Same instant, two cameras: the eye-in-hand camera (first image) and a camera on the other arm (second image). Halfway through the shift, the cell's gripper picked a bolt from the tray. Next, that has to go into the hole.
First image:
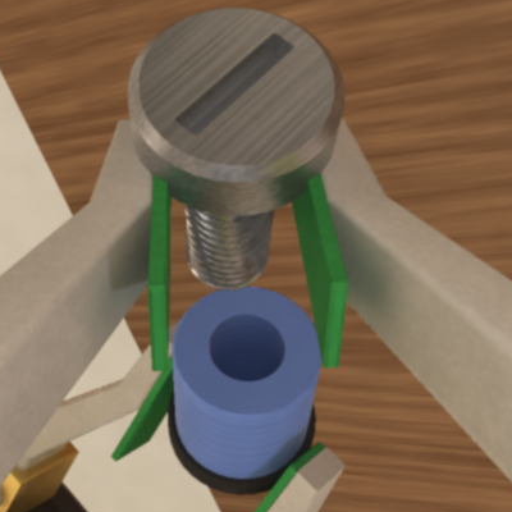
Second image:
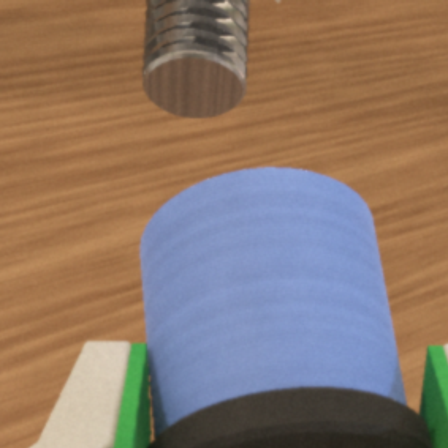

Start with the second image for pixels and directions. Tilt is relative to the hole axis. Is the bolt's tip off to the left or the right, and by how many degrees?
The left, 8°
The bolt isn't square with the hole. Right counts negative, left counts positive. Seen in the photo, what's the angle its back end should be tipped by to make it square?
8°
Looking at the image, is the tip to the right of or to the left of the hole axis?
Left
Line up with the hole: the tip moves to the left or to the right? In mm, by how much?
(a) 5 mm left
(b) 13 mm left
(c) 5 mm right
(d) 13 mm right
c
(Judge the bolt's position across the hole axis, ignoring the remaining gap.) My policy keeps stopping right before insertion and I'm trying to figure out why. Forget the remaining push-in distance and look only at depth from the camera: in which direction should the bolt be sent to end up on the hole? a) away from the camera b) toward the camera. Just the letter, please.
a
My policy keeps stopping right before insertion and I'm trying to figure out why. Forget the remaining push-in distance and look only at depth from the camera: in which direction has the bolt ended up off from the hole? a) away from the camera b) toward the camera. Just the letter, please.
b
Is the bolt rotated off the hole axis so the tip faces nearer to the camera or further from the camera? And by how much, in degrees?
Further, 7 degrees
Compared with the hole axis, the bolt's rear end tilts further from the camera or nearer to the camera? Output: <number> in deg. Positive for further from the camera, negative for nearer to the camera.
-7
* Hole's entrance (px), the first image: (247, 347)
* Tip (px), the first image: (227, 255)
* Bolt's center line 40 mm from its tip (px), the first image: (236, 88)
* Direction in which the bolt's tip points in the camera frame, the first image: [-0.01, 0.50, 0.86]
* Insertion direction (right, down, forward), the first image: [-0.01, 0.65, 0.76]
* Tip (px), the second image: (194, 89)
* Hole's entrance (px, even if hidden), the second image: (256, 242)
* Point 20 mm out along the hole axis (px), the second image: (237, 94)
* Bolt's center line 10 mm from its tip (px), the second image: (197, 14)
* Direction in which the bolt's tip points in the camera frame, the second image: [-0.03, 0.96, -0.29]
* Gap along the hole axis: 21 mm
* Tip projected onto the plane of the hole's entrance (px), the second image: (210, 243)
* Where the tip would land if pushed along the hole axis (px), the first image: (224, 330)
